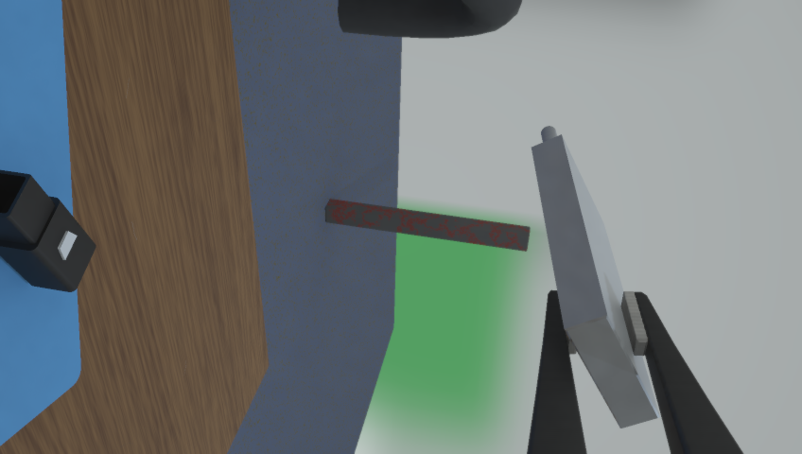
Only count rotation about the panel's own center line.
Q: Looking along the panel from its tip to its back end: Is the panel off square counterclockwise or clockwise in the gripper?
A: clockwise
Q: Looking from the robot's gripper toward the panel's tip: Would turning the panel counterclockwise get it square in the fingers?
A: no
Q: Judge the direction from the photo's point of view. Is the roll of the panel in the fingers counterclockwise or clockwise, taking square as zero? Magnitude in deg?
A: counterclockwise, 27 degrees
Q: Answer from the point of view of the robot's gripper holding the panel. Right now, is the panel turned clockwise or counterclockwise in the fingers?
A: counterclockwise
